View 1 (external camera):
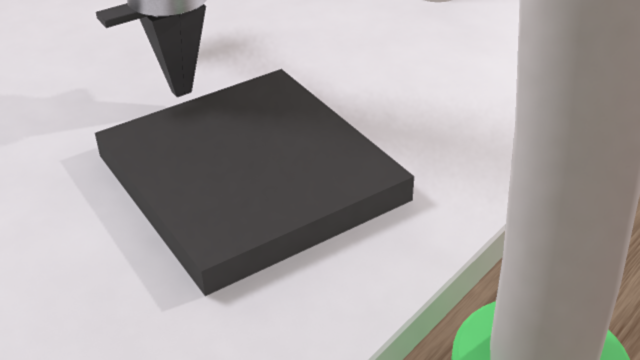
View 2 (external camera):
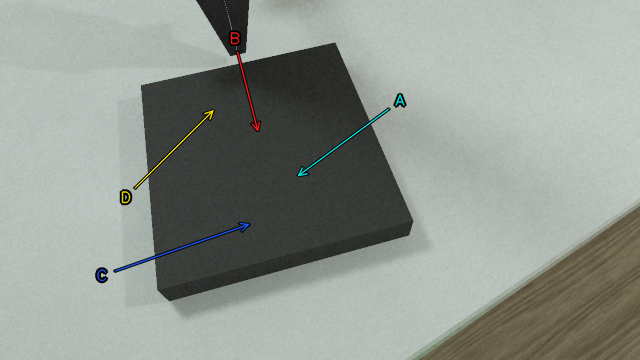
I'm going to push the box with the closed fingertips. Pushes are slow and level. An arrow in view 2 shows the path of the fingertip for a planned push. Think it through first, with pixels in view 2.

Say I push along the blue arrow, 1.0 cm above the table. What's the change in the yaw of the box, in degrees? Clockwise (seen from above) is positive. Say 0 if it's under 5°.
Center of mass: [263, 154]
Path: [115, 271] to [248, 224]
Looking along the push, its line passes 4.9 cm right of the center of mass.
Pushing on the right turns it counterclockwise.
Answer: -20
